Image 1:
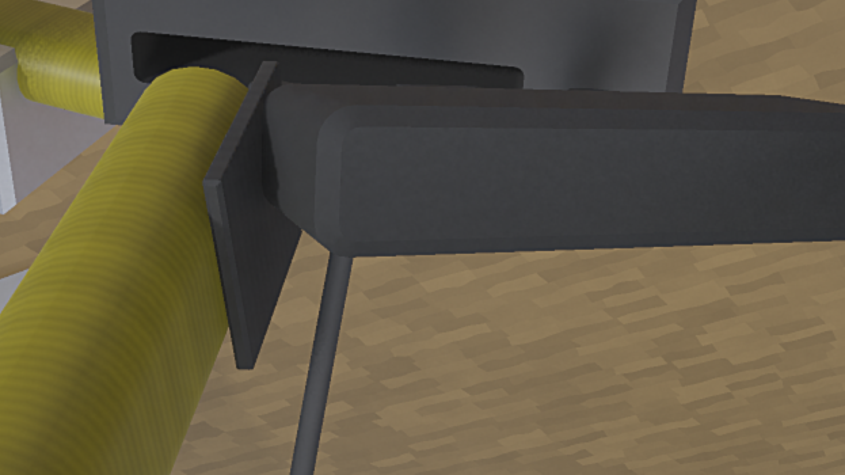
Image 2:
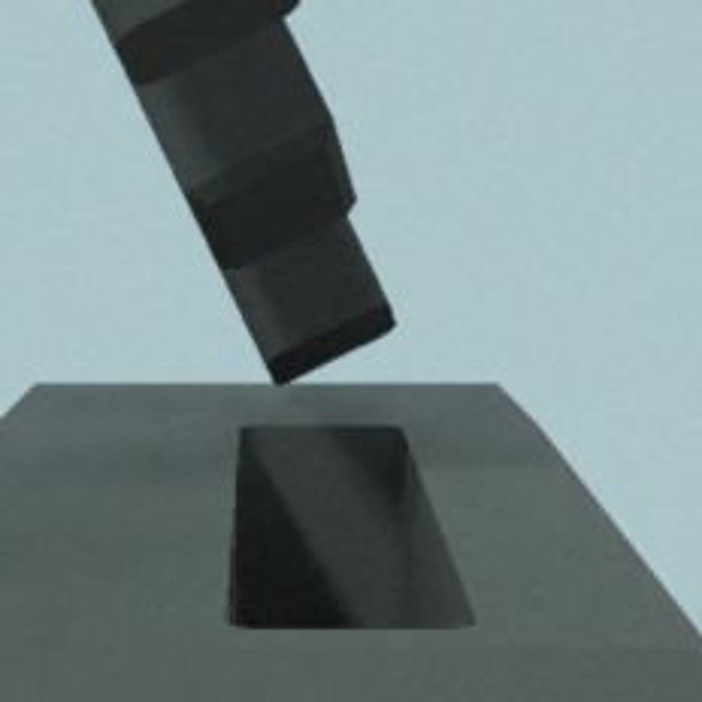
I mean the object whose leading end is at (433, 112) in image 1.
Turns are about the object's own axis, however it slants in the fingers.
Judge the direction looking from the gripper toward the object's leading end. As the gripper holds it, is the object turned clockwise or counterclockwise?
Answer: Clockwise

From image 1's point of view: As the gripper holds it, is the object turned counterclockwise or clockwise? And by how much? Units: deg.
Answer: 3° clockwise

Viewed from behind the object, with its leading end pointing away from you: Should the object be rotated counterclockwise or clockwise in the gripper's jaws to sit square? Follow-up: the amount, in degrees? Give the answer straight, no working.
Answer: 3° counterclockwise
